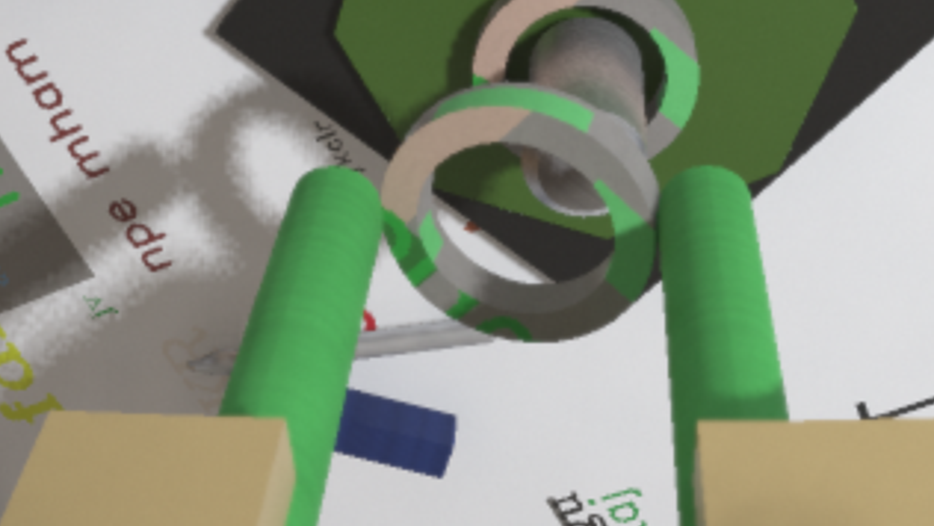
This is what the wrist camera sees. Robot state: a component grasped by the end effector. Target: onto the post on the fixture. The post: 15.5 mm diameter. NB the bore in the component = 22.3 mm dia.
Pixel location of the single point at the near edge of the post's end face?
[586, 131]
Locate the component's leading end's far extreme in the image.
[524, 311]
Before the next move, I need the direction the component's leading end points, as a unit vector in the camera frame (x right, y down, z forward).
[0.19, -0.53, 0.83]
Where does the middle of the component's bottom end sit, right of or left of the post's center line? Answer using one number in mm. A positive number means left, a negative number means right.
+6.5
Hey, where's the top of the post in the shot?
[584, 172]
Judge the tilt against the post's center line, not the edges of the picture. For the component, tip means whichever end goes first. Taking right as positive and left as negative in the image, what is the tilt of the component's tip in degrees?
11°
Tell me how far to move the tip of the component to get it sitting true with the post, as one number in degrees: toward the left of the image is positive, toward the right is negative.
11°
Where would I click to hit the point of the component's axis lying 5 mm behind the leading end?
[516, 227]
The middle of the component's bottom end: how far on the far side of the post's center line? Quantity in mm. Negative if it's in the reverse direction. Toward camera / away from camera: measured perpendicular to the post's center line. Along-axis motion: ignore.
-3.0
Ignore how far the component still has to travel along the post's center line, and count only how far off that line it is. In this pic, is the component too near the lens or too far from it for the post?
Too near
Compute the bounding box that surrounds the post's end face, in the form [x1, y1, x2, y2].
[537, 131, 631, 211]
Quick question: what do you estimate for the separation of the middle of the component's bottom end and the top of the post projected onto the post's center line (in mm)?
12.1
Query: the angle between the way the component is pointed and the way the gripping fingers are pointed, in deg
11
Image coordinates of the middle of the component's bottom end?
[526, 203]
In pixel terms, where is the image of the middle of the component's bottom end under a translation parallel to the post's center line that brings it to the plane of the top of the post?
[531, 148]
